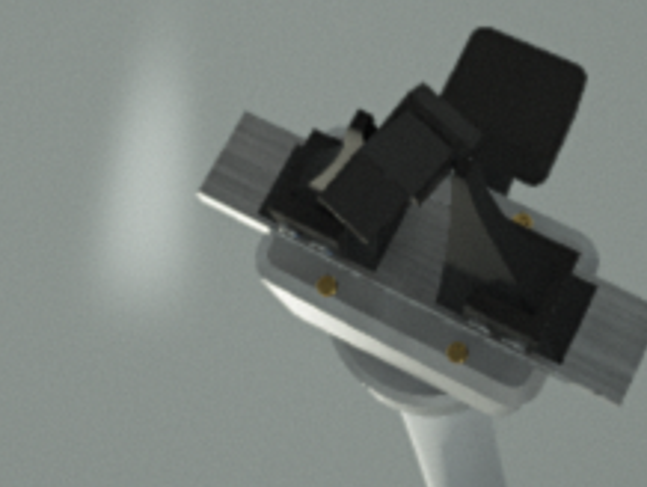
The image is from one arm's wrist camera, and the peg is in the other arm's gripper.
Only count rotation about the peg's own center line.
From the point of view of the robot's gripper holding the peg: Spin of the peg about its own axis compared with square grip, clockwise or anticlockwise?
Anticlockwise
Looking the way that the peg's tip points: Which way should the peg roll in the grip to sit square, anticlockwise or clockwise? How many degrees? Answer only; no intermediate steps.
20° clockwise
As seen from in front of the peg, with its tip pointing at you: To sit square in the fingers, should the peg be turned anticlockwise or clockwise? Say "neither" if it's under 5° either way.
Anticlockwise
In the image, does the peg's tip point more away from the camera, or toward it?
Toward
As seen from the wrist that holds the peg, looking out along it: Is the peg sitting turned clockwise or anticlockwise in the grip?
Anticlockwise
